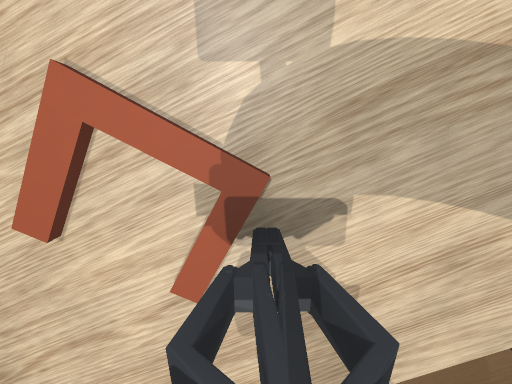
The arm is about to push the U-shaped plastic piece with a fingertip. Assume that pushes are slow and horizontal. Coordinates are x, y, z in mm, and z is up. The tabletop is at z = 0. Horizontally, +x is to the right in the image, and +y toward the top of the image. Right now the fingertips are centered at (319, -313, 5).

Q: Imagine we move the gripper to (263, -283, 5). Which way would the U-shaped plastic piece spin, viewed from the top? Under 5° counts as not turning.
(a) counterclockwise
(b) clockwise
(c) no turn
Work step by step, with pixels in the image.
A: The push goes from (266, 242) to (187, 204).
In the image, it goes mostly left.
The center of mass is at (148, 185).
The push's line passes through the center of mass.
Pushing left, through the center of mass, slides it with almost no turn.
Answer: c
